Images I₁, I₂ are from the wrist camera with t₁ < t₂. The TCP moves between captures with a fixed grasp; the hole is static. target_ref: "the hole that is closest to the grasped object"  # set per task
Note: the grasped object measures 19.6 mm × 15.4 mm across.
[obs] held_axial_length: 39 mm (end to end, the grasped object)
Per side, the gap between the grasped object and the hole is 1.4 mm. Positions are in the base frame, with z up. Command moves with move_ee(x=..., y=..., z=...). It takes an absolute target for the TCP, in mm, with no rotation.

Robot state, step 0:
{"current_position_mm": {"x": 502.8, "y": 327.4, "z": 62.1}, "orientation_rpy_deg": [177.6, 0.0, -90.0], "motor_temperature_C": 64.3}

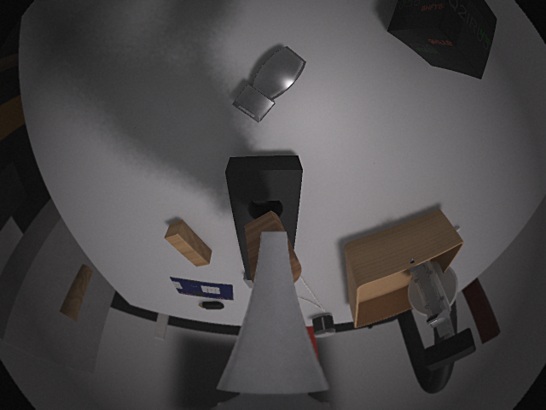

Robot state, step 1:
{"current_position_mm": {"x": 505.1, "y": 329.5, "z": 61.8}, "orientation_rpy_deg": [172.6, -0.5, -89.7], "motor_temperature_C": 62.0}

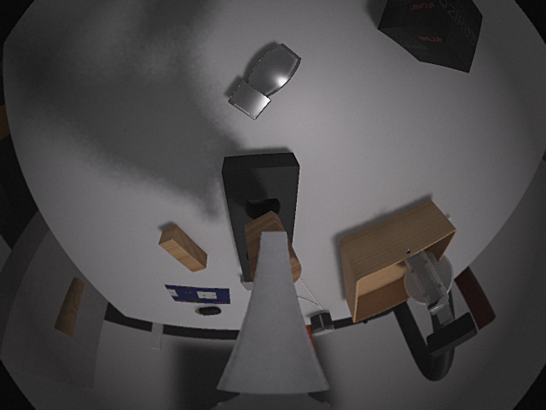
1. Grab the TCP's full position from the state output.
{"x": 505.1, "y": 329.5, "z": 61.8}
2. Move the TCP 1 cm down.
move_ee(x=505.1, y=329.5, z=51.8)
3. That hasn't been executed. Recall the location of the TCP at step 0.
{"x": 502.8, "y": 327.4, "z": 62.1}
